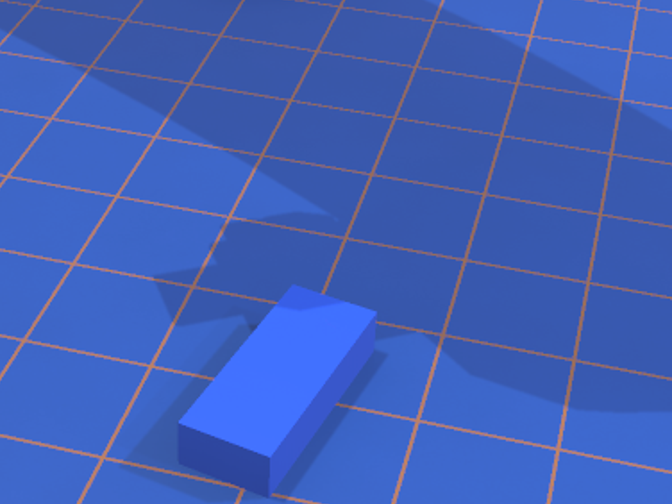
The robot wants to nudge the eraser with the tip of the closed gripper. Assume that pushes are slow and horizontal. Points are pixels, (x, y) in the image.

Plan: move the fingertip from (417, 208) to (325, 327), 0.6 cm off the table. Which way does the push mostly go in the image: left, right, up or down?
down

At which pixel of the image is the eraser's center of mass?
(281, 385)

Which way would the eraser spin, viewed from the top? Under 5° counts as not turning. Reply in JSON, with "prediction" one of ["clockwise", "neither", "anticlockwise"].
{"prediction": "neither"}
